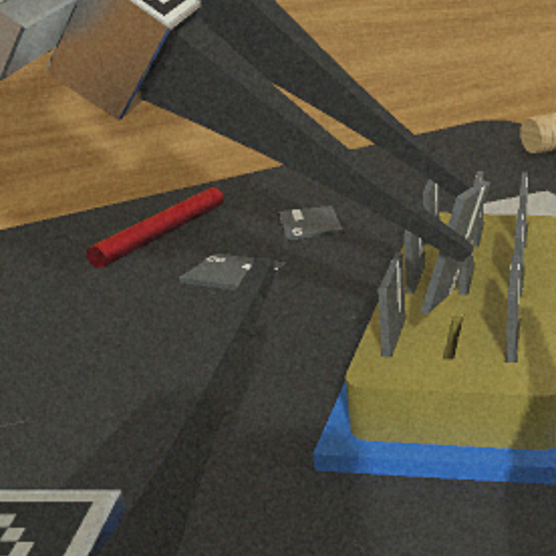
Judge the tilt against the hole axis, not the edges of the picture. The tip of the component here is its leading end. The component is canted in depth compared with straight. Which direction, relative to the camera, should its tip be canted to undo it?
Away from the camera
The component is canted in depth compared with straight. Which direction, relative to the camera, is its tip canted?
Toward the camera
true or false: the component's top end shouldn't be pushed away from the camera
true
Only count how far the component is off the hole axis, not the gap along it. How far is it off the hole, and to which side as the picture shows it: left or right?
3.6 mm to the left
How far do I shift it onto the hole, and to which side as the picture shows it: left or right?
3.6 mm to the right
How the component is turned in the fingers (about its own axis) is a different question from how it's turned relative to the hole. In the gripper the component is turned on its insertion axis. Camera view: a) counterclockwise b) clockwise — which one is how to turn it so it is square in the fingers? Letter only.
a
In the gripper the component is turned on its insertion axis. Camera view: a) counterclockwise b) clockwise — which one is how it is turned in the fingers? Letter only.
b
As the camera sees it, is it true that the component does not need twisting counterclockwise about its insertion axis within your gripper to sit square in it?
No
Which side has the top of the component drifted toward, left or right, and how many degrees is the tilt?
Right, 18°
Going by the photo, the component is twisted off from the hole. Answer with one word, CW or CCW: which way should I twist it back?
CCW
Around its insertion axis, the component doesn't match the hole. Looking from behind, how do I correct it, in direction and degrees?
Counter-clockwise by 12°
